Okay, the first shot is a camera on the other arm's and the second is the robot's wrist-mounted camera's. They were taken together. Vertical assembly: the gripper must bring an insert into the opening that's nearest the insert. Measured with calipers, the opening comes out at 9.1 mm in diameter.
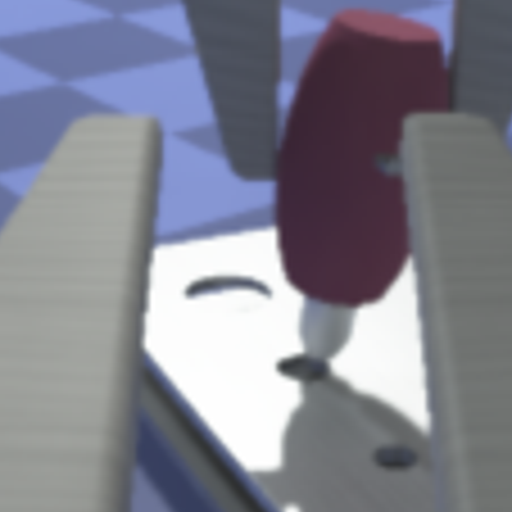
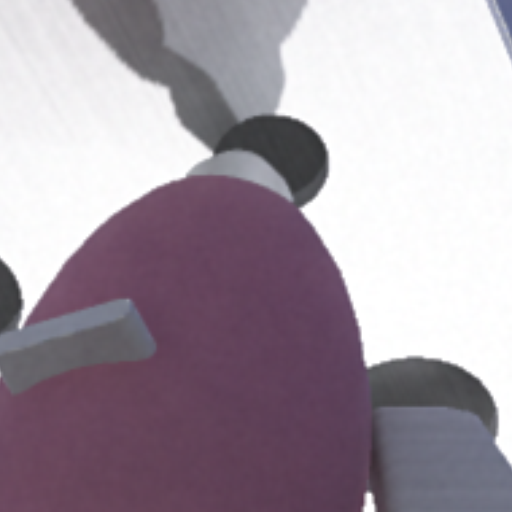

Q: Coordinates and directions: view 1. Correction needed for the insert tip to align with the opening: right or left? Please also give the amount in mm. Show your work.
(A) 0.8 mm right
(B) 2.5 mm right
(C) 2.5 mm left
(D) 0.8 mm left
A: Leading end at (319, 352), opening at (303, 367)
Gap along the axis ≈ 3.0 mm
Pushed straight in, it lands at (319, 369)
Its miss has a component of 16.3 px right
Scale that way ≈ 6.58 px/mm
Offset = 16.3 / 6.58 = 2.5 mm
So: C
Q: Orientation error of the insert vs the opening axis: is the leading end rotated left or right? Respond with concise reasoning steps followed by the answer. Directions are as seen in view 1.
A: Leading end at (319, 352)
50 mm back along its center line: (385, 36)
If it were straight, that would be at (329, 33)
The difference has a component of 56.7 px right
At about 7.13 px/mm, that's 56.7 / 7.13 = 8.0 mm
Its tail end leans asin(8.0 / 50) = 9° that way, so its leading end points left
So: Left
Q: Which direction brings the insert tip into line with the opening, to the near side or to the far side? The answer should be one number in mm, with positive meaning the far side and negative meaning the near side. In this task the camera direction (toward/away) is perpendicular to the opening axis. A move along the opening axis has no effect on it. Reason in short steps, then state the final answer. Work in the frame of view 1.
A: View 1: leading end at (319, 352), opening at (303, 367)
View 2: leading end at (239, 180), opening at (270, 166)
Let g be the gap along the axis, d the offset away from view 1's camera, and s the offset to the right in view 1
s ≈ 2.5 mm
In view 1 it looks 2.4 mm out along the axis: 0.88 g + 0.48 d = 2.4
In view 2 it looks 0.8 mm out along the axis: 0.51 g + 0.85 d - 0.12 s = 0.8
Solving: g = 3.0 mm, d = -0.5 mm
So: 0.5
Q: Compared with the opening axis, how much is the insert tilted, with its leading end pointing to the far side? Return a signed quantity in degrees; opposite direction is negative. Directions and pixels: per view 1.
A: -2
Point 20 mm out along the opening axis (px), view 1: (306, 248)
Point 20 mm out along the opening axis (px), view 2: (285, 318)
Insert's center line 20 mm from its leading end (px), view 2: (201, 343)
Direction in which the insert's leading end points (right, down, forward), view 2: [0.14, -0.58, 0.80]
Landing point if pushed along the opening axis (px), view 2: (238, 160)
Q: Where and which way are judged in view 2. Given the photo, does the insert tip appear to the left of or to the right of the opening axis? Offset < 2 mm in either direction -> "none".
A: Left
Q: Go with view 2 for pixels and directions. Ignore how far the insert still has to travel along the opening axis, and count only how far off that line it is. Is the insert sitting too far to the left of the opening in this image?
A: Yes
